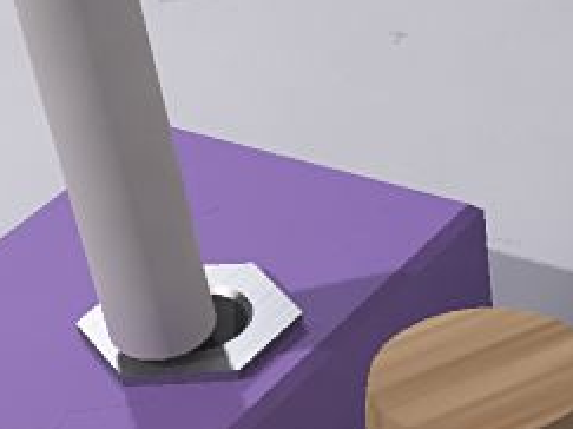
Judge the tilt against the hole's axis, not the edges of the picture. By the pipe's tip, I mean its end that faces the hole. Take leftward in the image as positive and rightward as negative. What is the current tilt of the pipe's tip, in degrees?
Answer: -3°
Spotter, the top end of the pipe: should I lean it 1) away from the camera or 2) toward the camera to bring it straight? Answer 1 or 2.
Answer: 1
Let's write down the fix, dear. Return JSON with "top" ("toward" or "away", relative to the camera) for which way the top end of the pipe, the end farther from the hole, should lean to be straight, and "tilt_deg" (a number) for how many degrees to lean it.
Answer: {"top": "away", "tilt_deg": 7}
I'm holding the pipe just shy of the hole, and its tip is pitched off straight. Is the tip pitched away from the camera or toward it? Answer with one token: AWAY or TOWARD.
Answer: AWAY
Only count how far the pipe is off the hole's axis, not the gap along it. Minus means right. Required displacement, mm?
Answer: -3 mm
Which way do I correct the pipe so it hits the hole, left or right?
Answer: right
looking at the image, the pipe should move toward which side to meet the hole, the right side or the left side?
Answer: the right side
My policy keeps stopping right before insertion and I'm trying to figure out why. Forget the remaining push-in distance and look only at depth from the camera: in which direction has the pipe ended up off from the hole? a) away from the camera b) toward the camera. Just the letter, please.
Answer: b
